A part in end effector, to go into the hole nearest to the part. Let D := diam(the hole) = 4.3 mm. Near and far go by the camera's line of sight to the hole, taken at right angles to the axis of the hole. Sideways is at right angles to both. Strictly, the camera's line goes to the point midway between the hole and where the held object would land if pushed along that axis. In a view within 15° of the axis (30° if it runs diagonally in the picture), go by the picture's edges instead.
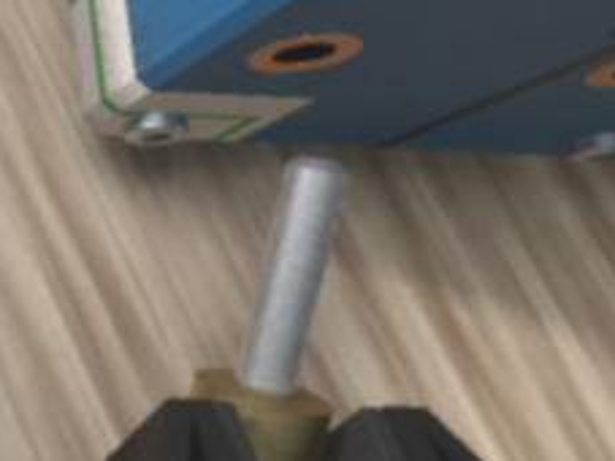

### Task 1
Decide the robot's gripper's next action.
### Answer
Swing the part's tail end 20° right and 20° closer to the camera, pivoting on its tip. Then slide it straight in.
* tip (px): (319, 160)
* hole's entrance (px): (303, 53)
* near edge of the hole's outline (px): (302, 43)
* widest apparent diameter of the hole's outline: 67 px
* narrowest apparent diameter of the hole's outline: 19 px
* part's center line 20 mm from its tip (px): (256, 415)
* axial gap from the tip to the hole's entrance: 8.6 mm
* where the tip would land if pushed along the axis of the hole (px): (300, 51)
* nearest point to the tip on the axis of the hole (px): (323, 161)
